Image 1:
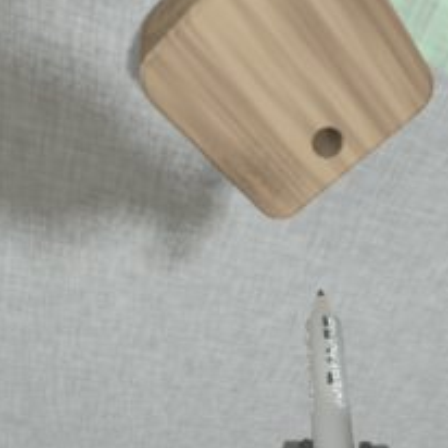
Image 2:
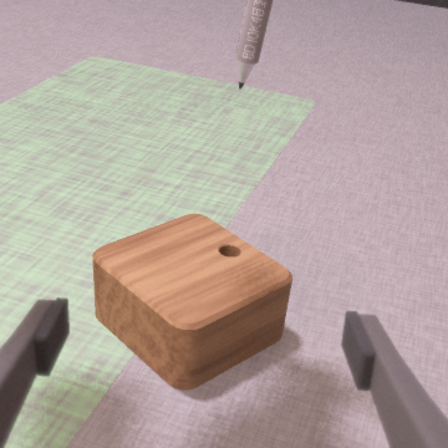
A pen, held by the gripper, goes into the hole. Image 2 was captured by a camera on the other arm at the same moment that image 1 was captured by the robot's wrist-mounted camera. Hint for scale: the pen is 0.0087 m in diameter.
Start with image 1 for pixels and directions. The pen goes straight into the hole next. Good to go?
No. Swing the pen's rear end 7° right and 4° to the near side, pivoting on its leading end. Shift the pen 14.1 mm right and 8.8 mm to the far side. Then push it straight in.
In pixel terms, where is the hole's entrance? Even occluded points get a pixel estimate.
[327, 144]
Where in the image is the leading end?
[320, 290]
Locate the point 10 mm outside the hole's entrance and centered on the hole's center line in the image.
[333, 159]
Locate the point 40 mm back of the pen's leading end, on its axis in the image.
[331, 425]
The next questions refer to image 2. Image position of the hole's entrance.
[230, 250]
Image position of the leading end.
[240, 88]
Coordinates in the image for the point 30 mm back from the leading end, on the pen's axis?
[258, 6]
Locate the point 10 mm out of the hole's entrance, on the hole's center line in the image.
[232, 232]
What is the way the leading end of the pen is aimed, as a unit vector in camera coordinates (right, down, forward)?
[-0.19, 0.71, 0.68]
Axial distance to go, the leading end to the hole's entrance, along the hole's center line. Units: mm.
81.8 mm
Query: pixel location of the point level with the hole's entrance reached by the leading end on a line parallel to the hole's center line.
[222, 269]
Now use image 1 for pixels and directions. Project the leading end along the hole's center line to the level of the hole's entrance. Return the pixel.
[279, 132]
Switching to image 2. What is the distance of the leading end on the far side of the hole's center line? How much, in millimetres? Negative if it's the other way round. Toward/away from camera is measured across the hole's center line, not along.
-16.4
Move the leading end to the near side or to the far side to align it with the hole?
Far side
